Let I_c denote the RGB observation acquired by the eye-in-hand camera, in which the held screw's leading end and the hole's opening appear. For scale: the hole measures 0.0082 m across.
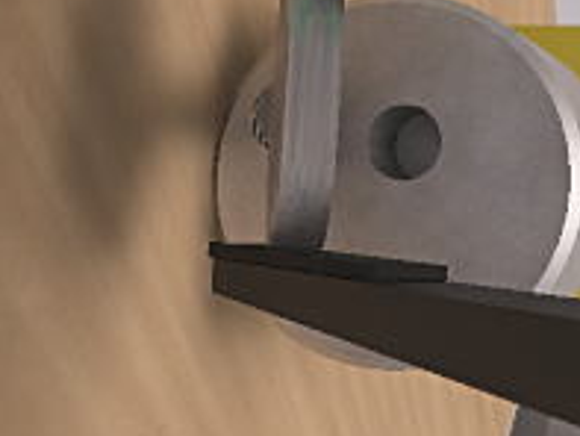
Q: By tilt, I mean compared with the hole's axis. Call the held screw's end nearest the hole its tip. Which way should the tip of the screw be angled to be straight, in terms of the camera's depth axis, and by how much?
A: Toward the camera, 24.2°

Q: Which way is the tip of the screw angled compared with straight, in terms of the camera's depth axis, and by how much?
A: Away from the camera, 24.2°

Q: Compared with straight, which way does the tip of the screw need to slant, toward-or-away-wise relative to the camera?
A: Toward the camera

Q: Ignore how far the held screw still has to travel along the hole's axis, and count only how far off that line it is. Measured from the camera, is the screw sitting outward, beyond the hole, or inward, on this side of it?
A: Outward
